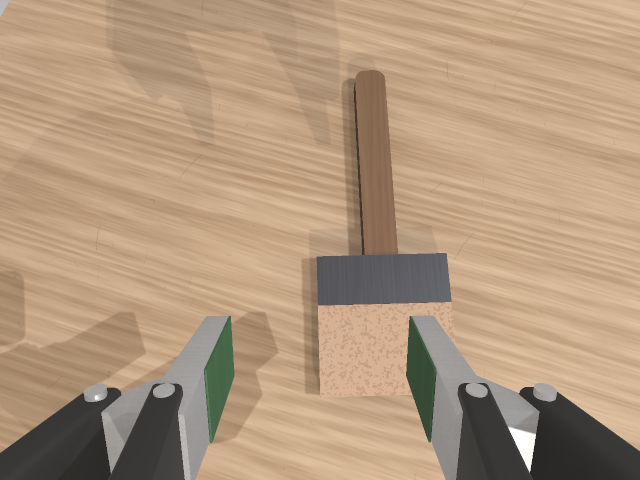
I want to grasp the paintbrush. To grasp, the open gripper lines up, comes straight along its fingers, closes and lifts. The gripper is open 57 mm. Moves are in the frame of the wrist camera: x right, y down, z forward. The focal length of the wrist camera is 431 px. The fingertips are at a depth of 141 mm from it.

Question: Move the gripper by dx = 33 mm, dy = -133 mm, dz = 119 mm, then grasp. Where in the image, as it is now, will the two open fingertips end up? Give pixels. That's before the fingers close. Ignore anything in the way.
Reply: (327, 76) and (422, 76)

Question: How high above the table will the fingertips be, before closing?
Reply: 11 mm

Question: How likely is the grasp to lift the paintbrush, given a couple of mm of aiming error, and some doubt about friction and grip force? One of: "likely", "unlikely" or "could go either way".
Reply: likely

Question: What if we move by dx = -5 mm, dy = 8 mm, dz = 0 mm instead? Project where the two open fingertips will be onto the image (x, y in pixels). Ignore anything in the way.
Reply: (216, 370) and (391, 369)

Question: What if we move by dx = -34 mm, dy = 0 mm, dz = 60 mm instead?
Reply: (185, 314) and (307, 314)

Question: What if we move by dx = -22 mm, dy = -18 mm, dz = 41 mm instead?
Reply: (199, 279) and (335, 279)

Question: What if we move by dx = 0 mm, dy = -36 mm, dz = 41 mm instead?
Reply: (252, 236) and (387, 236)

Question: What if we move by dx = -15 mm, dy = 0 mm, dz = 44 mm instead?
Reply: (217, 321) and (351, 321)

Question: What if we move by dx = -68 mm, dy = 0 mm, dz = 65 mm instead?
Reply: (116, 313) and (236, 313)

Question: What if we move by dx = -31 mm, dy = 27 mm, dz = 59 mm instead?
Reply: (192, 373) and (315, 373)

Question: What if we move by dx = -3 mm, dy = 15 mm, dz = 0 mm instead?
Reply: (222, 393) and (397, 392)
